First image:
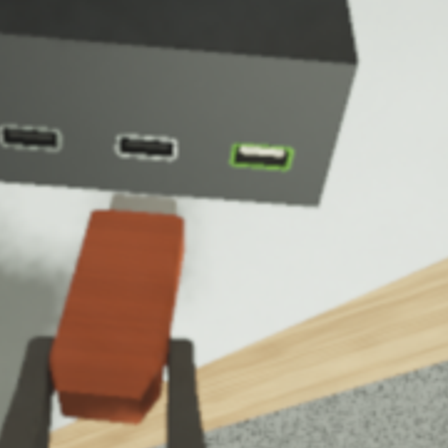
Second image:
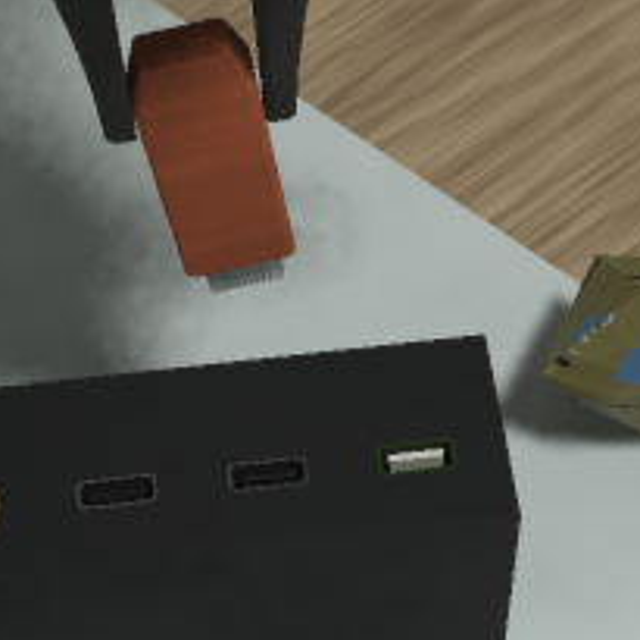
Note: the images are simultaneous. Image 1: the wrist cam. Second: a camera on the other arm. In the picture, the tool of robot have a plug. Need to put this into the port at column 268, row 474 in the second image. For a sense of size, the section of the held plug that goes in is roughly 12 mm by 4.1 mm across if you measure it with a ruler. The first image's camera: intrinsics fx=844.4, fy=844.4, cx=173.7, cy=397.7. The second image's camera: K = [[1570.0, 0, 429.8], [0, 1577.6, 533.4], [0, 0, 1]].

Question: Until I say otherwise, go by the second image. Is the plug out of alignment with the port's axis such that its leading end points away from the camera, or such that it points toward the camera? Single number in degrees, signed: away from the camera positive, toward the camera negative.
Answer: -1

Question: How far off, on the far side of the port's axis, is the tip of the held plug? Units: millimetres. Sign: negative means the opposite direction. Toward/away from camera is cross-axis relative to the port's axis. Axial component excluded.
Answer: 14

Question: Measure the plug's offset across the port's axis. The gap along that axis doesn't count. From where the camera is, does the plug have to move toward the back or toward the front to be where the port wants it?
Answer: front
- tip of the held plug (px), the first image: (144, 204)
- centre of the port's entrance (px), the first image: (146, 147)
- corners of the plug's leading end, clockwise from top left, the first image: (111, 192), (176, 197), (176, 215), (113, 210)
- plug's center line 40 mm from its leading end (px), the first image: (108, 368)
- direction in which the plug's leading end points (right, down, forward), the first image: [0.12, -0.78, 0.61]
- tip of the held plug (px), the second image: (246, 276)
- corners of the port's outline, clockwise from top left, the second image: (230, 466), (302, 458), (305, 481), (232, 490)
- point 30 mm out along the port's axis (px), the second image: (253, 373)
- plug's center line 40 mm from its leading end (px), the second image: (193, 88)
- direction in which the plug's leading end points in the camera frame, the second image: [0.08, 0.49, 0.87]
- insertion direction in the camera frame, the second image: [-0.01, 0.49, 0.87]
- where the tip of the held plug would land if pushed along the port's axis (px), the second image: (264, 404)
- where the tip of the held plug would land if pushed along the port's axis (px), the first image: (153, 90)

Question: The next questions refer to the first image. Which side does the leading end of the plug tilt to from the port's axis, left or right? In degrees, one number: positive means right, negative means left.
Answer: 5

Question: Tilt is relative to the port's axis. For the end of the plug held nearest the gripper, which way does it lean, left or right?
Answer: left
